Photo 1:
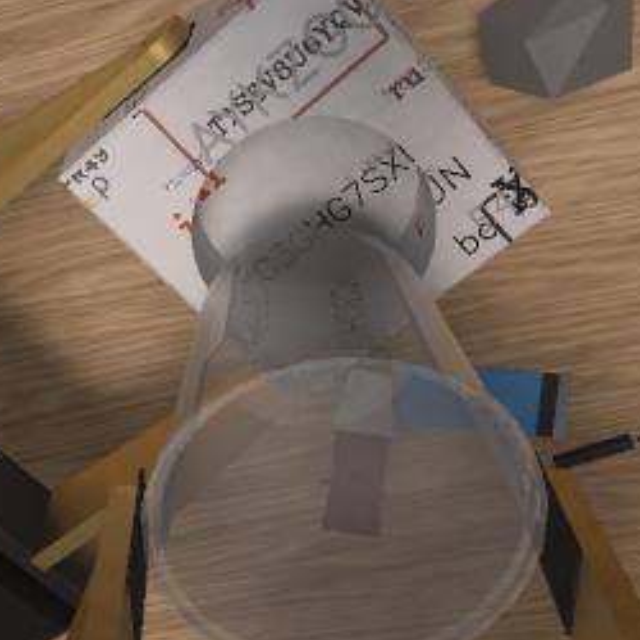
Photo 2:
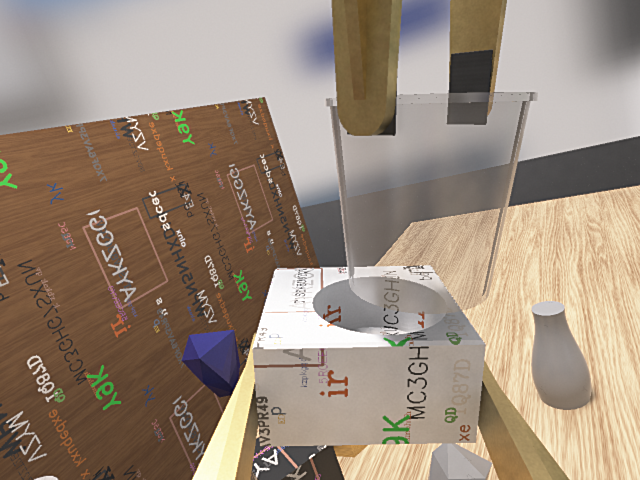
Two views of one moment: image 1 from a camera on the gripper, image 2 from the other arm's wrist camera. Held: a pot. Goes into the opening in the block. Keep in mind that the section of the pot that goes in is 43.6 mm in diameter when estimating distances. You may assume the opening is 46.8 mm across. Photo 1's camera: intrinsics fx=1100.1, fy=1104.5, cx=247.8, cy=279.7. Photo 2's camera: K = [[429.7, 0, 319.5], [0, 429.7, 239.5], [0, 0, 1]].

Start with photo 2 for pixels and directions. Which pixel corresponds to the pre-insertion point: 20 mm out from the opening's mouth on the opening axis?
(379, 247)

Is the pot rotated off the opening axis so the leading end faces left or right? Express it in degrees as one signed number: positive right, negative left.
0

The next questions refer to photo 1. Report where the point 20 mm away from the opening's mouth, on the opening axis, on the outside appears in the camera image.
(322, 281)

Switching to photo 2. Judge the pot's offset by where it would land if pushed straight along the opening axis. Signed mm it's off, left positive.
-12.7 mm

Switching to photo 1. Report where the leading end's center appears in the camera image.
(314, 332)

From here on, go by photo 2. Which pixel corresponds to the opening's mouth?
(378, 301)

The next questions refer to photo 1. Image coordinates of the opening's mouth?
(314, 233)

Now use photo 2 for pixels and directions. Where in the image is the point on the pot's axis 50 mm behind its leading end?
(424, 122)

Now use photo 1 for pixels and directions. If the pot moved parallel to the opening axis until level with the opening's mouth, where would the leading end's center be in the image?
(310, 304)

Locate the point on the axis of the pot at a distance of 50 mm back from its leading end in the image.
(339, 501)

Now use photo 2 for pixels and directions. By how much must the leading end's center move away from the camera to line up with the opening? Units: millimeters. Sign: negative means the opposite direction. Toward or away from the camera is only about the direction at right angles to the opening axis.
8.1

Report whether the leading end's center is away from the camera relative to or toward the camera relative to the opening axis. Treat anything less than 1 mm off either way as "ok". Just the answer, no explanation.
toward

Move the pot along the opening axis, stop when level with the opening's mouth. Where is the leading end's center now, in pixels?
(415, 314)

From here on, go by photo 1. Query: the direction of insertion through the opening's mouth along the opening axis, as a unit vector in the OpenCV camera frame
[-0.02, -0.45, 0.89]

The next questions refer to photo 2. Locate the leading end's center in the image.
(417, 283)
